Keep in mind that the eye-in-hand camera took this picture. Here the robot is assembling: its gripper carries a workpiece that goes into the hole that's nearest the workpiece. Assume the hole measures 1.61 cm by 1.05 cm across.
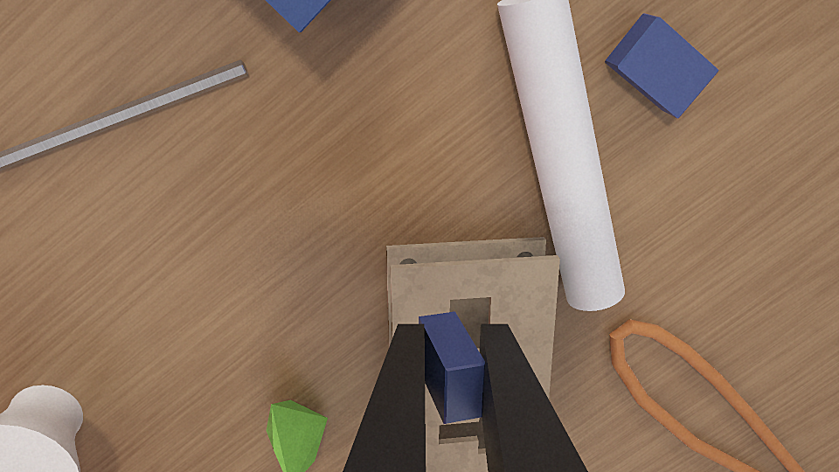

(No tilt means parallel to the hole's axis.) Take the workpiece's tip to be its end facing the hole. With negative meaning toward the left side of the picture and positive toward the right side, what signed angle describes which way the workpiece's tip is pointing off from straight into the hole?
-7°

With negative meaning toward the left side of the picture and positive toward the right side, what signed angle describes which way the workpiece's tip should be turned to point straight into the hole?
+7°

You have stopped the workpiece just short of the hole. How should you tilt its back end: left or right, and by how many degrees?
Left, 7°

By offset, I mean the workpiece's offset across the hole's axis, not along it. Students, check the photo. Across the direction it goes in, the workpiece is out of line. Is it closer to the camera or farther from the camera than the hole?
Closer

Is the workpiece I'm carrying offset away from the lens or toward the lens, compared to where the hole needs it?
It's offset toward the lens.

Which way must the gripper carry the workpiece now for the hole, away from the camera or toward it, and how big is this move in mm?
Away from the camera, 7.2 mm.

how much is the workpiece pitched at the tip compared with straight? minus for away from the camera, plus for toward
+5°

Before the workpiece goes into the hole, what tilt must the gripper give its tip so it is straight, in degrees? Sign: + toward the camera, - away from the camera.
-5°

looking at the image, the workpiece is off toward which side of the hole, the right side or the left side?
the left side

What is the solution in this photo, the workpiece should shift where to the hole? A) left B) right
B
